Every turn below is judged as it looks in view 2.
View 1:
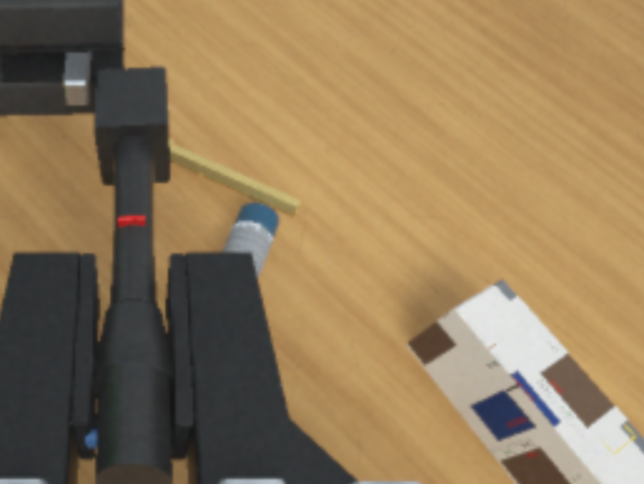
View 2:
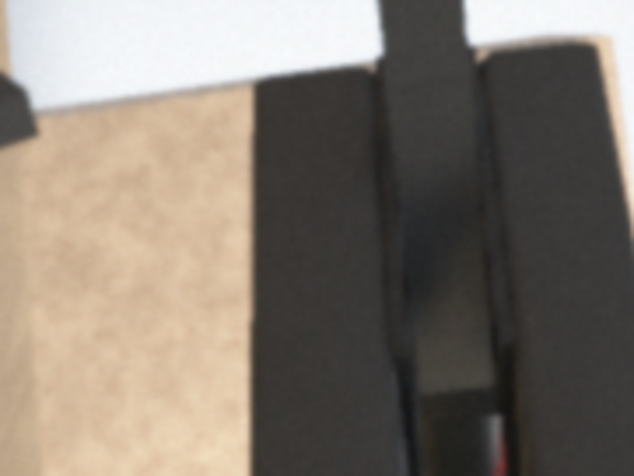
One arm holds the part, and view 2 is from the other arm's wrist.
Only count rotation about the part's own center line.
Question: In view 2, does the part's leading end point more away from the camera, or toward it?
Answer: toward

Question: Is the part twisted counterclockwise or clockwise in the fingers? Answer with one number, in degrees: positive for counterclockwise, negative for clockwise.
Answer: -4
